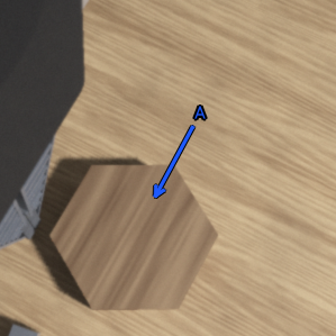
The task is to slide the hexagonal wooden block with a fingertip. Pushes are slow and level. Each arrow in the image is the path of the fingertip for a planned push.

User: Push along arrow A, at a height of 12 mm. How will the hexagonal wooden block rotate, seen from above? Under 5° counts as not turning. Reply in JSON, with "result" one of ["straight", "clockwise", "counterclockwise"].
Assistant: {"result": "straight"}
